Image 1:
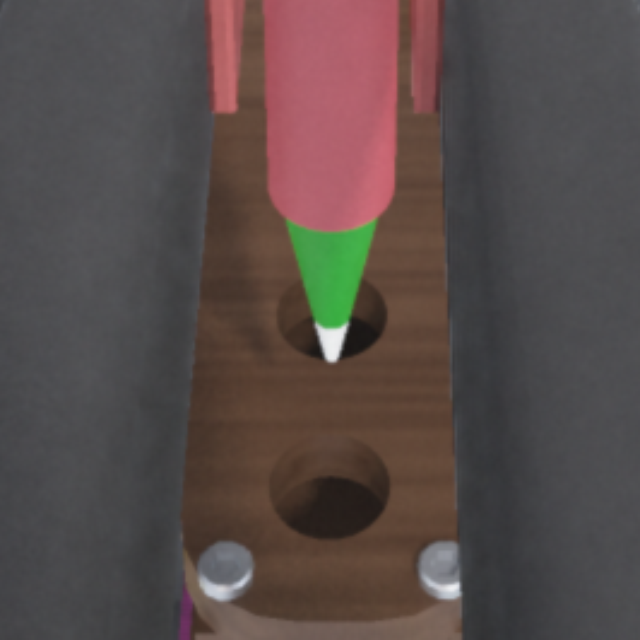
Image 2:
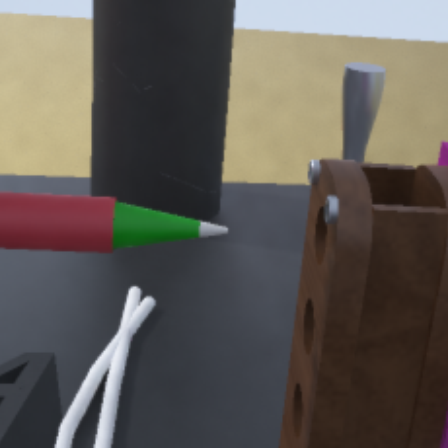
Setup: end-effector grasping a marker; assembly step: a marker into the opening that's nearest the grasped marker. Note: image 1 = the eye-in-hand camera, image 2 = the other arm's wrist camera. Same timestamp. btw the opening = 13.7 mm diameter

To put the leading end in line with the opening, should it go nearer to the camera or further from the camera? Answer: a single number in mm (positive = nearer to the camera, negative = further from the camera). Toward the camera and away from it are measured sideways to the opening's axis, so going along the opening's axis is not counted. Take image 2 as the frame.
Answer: 0.2

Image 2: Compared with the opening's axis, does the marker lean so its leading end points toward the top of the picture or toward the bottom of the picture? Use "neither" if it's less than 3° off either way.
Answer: neither
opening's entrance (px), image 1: (329, 485)
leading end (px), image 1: (331, 356)
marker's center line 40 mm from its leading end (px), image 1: (331, 75)
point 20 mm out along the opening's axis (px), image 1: (329, 367)
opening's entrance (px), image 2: (320, 235)
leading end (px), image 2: (227, 230)
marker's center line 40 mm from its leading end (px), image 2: (48, 222)
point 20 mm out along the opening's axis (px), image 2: (234, 231)
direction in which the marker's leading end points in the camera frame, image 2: [0.99, 0.05, 0.13]
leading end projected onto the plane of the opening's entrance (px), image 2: (320, 235)
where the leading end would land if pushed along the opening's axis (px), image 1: (332, 485)
